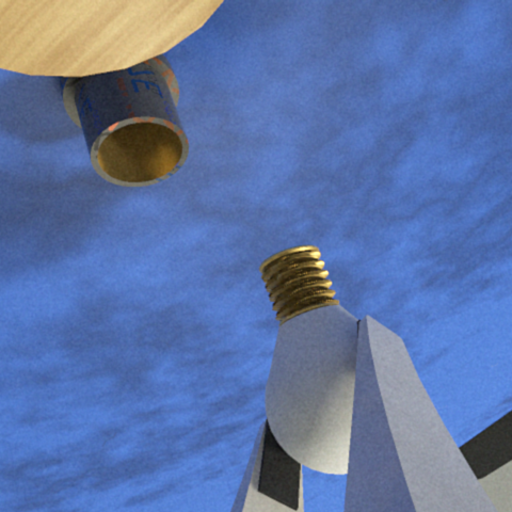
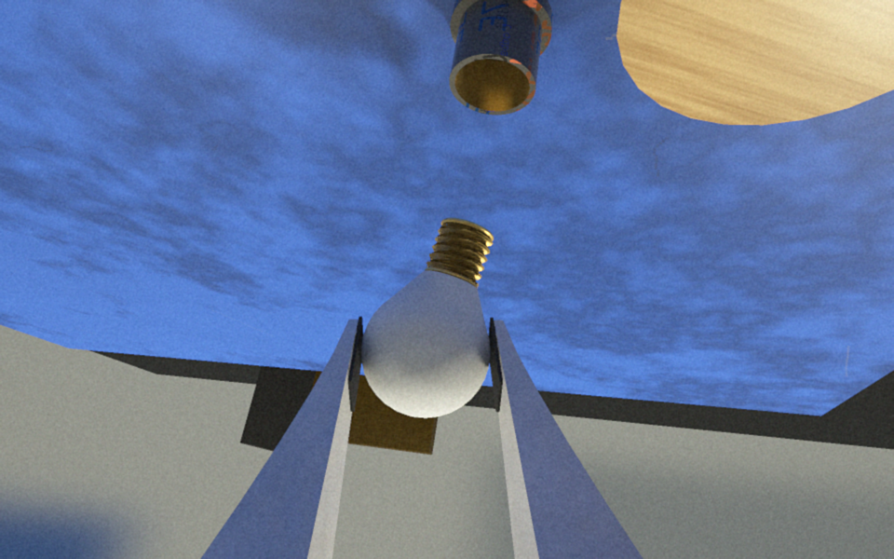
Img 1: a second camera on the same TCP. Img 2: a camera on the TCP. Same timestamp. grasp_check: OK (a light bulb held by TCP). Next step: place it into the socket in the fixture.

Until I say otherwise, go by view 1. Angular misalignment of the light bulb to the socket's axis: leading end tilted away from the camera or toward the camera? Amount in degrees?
toward, 14°
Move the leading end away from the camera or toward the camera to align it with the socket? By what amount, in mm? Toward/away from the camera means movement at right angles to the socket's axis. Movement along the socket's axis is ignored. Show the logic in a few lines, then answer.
View 1: leading end at x=288, y=258, socket at x=141, y=153
View 2: leading end at x=468, y=228, socket at x=492, y=86
Let g be the gap along the axis, d the offset away from view 1's camera, and s the offset to the right in view 1
s ≈ 20.1 mm
In view 1 it looks 27.5 mm out along the axis: 0.73 g + 0.68 d - 0.07 s = 27.5
In view 2 it looks -0.6 mm across the axis (right is positive): -0.65 d + 0.76 s = -0.6
Solving: g = 16.8 mm, d = 24.4 mm
Answer: toward, 24.4 mm
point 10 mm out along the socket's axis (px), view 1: x=154, y=194
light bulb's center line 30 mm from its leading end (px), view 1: x=336, y=390
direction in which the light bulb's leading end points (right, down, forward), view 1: [-0.35, -0.92, 0.18]
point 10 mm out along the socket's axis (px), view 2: x=486, y=126
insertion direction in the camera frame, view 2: [0.15, -0.92, 0.37]
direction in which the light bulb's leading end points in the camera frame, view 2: [0.32, -0.93, 0.19]
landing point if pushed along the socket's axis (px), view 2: x=477, y=170
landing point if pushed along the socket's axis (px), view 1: x=263, y=197
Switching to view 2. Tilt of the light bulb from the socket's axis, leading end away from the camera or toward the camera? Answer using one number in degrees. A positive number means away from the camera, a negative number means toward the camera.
-10
